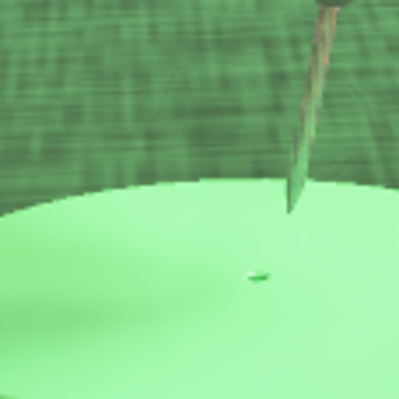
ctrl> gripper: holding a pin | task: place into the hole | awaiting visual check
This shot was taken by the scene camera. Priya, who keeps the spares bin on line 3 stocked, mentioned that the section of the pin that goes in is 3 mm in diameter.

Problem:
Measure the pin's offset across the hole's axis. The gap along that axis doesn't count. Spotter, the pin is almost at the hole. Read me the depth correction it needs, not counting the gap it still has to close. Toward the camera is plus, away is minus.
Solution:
-6.3 mm

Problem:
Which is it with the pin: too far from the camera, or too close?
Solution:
Too close to the camera, 6.3 mm.

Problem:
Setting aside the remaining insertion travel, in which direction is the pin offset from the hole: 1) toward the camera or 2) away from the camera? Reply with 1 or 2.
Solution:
1

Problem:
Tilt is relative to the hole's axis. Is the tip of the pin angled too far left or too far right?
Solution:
Too far left

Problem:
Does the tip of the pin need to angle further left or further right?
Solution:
Further right

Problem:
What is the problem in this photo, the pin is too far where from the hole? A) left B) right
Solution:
B

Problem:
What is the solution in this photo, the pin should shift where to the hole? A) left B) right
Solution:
A
